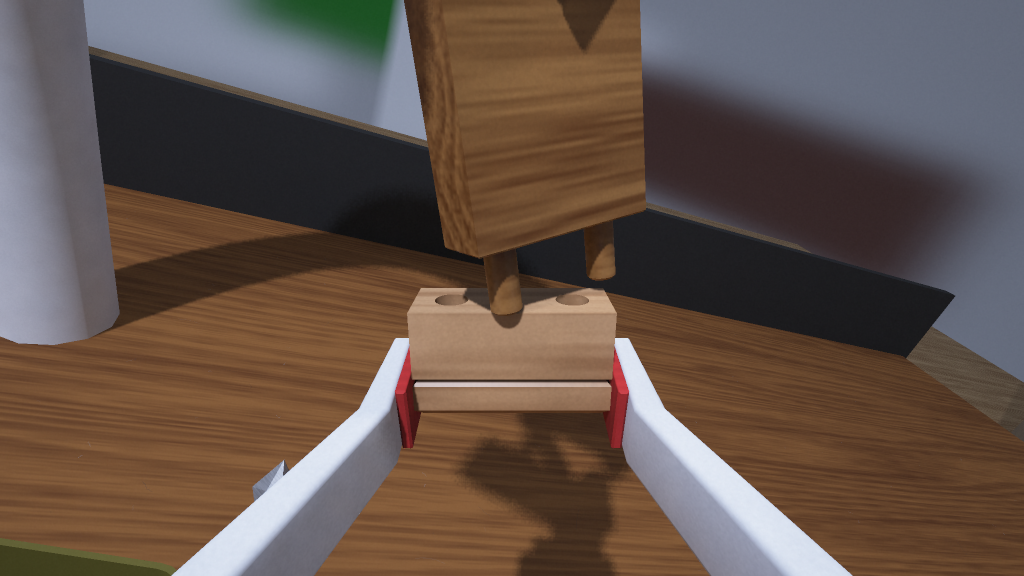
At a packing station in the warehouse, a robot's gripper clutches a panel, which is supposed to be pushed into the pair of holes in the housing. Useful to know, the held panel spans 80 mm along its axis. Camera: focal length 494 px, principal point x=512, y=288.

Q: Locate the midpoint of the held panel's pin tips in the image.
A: x=557, y=292
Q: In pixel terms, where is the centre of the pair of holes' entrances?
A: x=511, y=299
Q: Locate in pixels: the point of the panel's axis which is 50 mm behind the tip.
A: x=532, y=32
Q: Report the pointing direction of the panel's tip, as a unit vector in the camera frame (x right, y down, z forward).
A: [0.12, 0.94, 0.32]
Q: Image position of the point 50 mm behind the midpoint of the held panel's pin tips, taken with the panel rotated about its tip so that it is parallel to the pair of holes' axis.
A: x=565, y=31
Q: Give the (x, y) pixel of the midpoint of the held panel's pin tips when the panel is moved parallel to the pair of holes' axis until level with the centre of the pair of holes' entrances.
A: x=556, y=300
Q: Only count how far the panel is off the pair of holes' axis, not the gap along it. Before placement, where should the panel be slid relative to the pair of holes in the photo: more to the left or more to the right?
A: It should be slid more to the left.
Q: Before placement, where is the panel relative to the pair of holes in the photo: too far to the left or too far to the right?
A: It's too far to the right.
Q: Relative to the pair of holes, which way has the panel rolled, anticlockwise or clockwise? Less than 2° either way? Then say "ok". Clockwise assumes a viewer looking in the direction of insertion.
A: anticlockwise
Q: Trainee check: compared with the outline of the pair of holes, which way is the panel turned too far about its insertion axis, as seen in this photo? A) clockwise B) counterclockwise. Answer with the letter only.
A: B
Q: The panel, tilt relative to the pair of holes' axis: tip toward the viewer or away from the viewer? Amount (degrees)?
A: away, 1°
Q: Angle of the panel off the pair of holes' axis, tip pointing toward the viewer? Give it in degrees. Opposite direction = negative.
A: -1
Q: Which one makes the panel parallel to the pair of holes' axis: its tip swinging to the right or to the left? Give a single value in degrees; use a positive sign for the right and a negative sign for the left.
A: -7
